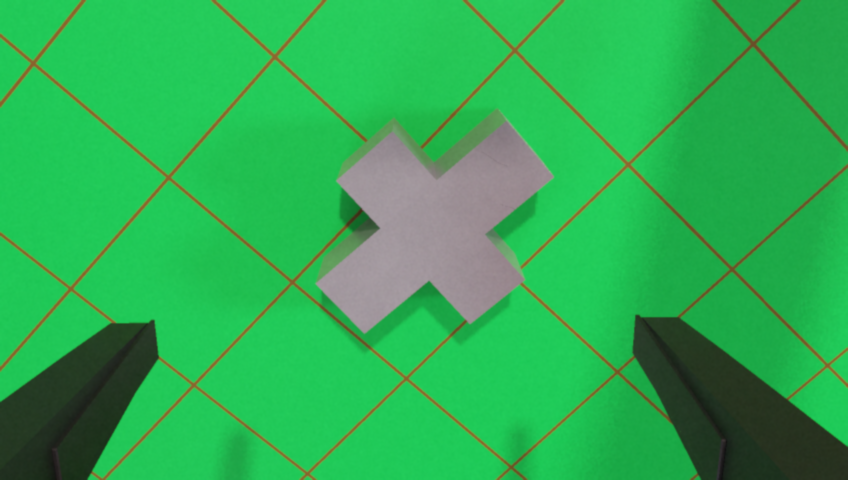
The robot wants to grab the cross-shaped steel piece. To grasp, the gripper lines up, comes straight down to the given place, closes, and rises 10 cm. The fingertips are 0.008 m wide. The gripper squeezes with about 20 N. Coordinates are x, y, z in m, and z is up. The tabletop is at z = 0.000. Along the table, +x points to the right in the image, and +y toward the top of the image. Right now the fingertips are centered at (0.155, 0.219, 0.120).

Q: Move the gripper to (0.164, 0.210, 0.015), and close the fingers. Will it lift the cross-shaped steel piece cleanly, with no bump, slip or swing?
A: Yes.

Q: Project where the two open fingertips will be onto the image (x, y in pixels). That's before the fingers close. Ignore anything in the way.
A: (291, 224) and (570, 221)

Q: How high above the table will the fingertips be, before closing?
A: 0.015 m

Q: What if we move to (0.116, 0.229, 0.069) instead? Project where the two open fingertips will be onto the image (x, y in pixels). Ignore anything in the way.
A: (48, 213) and (414, 210)
